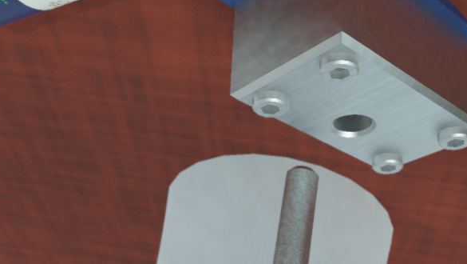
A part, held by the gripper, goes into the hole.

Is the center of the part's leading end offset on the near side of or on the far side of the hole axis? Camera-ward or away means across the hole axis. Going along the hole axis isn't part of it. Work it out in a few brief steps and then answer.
Leading end at (303, 170), hole at (352, 126)
Gap along the axis ≈ 4.6 mm
Pushed straight in, it lands at (302, 150)
Its miss has a component of 22.8 px to the far side
Scale that way ≈ 2.2 px/mm
Offset = 22.8 / 2.2 = 10.4 mm
Final answer: Far side
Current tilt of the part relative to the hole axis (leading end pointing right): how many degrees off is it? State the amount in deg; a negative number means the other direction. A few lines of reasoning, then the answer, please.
Leading end at (303, 170)
10 mm back along its center line: (297, 215)
If it were straight, that would be at (304, 215)
The difference has a component of 7.1 px left
At about 4.86 px/mm, that's 7.1 / 4.86 = 1.5 mm
Its back end leans asin(1.5 / 10) = 9° that way, so its leading end points right
Final answer: 9
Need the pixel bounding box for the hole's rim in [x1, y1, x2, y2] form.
[333, 116, 372, 135]
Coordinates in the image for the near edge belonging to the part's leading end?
(302, 165)
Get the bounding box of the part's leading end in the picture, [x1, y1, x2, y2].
[293, 165, 313, 174]
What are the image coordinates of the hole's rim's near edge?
(353, 116)
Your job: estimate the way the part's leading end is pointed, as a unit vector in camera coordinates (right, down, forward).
[0.16, -0.80, 0.58]
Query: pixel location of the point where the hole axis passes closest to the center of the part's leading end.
(354, 146)
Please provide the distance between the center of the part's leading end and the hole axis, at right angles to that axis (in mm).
15.0 mm
